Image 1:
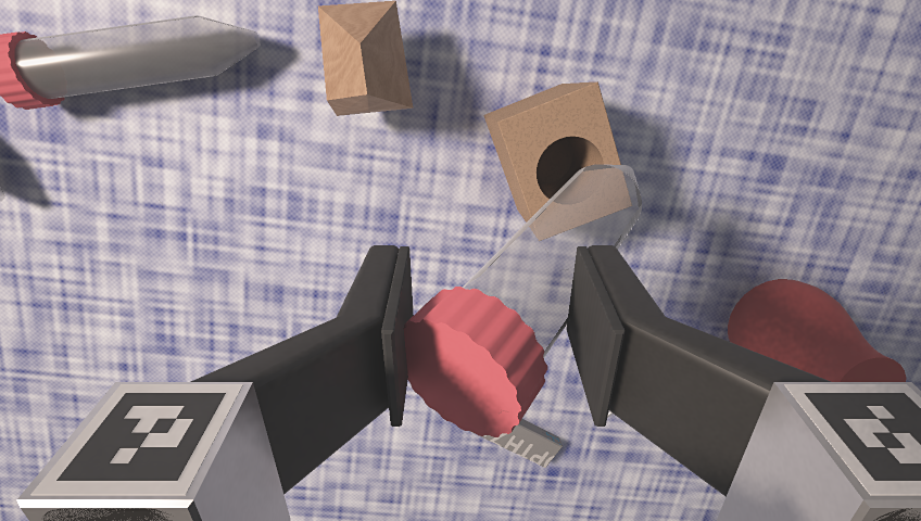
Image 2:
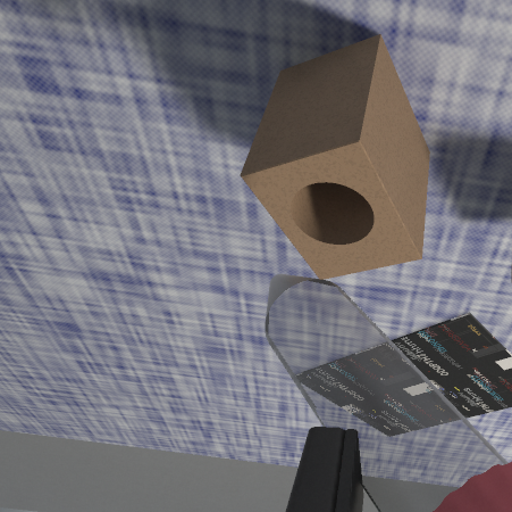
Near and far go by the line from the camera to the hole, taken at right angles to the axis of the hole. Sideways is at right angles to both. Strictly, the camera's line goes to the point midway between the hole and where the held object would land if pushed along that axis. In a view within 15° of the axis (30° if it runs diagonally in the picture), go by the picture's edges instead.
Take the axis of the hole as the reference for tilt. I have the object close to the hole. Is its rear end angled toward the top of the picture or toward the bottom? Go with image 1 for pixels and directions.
Bottom

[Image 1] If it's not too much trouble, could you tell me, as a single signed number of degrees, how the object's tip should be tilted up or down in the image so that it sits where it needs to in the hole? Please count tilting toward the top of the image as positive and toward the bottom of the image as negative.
-29.7°

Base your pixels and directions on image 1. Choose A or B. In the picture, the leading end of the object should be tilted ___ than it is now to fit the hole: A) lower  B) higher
A

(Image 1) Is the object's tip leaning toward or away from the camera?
It's leaning away from the camera.

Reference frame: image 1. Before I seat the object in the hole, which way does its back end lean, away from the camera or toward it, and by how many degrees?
Toward the camera, by 27.8 degrees.

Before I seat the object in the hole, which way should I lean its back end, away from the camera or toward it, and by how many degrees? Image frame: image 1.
Away from the camera, by 27.8 degrees.

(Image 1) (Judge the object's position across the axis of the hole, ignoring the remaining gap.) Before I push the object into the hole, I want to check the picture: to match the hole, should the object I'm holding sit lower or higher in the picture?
lower

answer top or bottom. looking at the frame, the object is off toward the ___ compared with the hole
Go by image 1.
top

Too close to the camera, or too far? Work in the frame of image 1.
Too far.
